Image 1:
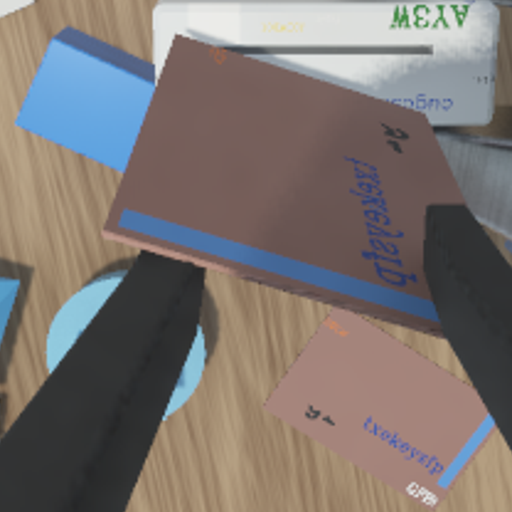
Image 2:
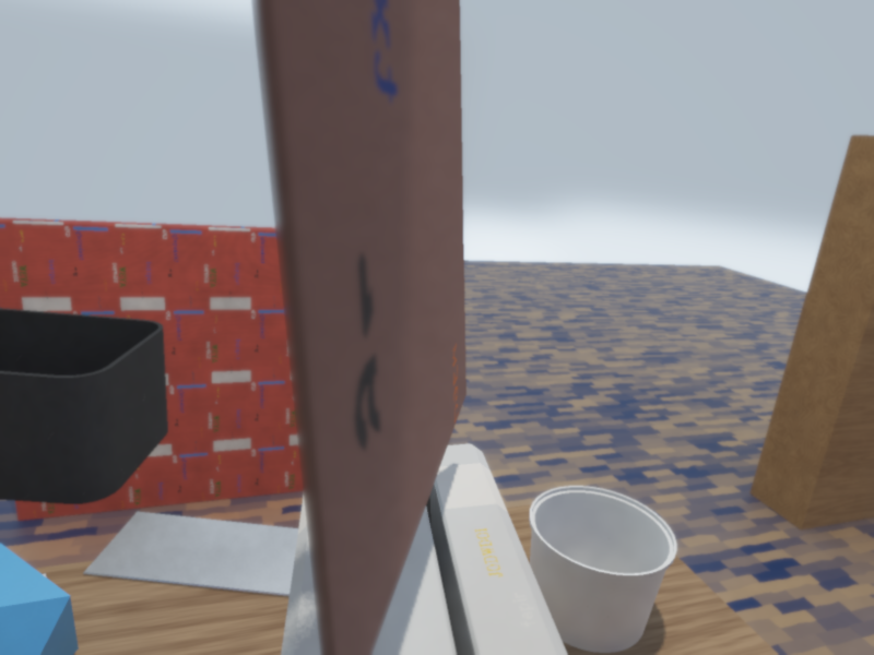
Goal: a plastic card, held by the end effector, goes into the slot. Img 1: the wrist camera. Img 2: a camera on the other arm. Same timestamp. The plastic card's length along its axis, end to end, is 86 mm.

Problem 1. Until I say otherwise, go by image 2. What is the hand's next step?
Twist the plastic card 18° counterclockwise, as seen from its back end. Shift the plastic card 2 mm right and 1 mm to the near side. Then push it straight in.
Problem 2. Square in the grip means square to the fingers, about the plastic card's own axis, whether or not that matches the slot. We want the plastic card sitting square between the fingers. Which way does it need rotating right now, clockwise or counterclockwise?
It needs rotating counterclockwise, by 18°.
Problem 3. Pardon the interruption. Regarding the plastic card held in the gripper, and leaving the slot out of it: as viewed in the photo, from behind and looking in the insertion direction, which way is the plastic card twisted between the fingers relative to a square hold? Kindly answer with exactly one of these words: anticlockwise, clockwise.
clockwise
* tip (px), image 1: [301, 75]
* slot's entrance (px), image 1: [304, 50]
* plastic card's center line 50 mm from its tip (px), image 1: [311, 175]
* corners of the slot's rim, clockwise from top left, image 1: [178, 46], [429, 46], [429, 54], [179, 54]
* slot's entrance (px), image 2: [450, 582]
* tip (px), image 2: [425, 497]
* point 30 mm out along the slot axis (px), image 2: [443, 317]
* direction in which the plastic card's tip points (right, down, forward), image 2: [0.03, 0.96, 0.29]
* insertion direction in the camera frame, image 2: [0.03, 0.96, 0.29]
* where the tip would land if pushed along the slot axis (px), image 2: [428, 579]
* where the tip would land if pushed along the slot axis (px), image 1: [299, 60]
